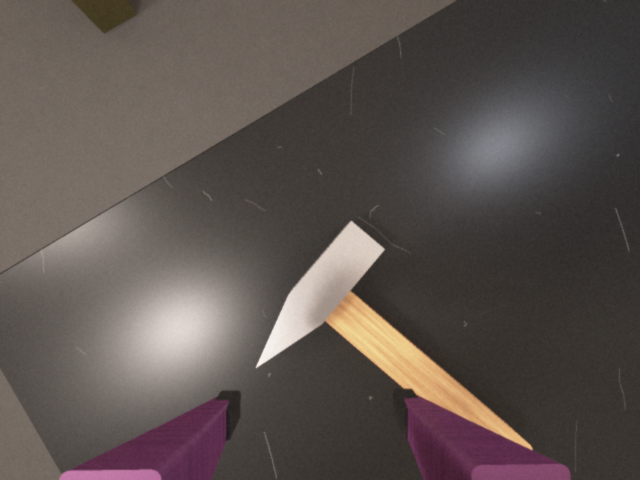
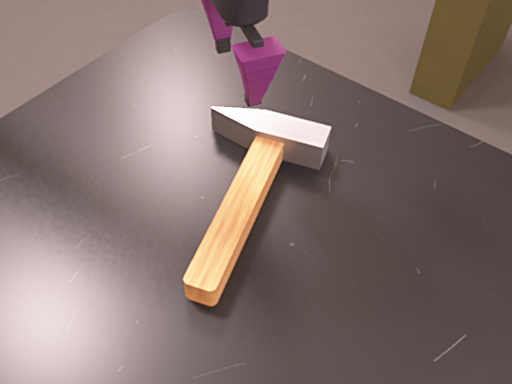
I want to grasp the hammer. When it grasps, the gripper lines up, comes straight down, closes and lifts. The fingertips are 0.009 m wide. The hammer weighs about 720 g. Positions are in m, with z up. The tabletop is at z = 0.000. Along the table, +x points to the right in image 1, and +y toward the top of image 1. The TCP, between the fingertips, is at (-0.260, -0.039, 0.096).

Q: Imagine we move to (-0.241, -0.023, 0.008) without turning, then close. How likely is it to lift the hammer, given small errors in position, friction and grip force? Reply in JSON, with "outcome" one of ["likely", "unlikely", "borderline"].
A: {"outcome": "unlikely"}

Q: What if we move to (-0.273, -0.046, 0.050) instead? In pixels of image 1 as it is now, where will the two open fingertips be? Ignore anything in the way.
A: (239, 374) and (350, 373)

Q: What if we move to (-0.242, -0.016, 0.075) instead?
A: (287, 335) and (415, 334)

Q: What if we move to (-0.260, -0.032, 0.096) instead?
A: (241, 388) and (392, 387)

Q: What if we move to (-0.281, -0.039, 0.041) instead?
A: (230, 355) and (334, 354)
